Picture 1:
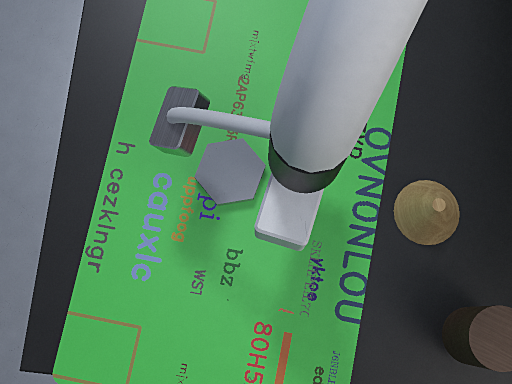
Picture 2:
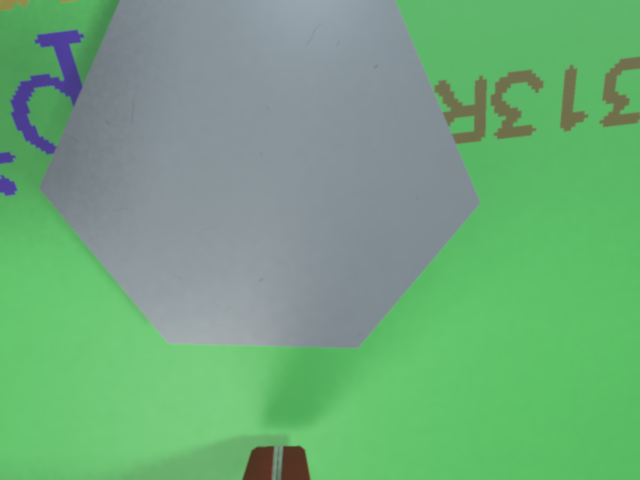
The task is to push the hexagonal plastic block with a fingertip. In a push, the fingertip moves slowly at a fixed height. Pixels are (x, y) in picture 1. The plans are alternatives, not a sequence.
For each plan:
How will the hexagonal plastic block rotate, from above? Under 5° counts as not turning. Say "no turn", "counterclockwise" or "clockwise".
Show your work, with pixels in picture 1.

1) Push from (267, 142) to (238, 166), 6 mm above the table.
Center of mass: (230, 172)
The line of the push goes through the center of mass.
That leaves almost no lever to turn it.
Answer: no turn

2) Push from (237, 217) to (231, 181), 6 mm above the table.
Center of mass: (230, 172)
The line of the push goes through the center of mass.
That leaves almost no lever to turn it.
Answer: no turn

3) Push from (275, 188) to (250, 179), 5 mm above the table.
Center of mass: (230, 172)
The line of the push goes through the center of mass.
That leaves almost no lever to turn it.
Answer: no turn
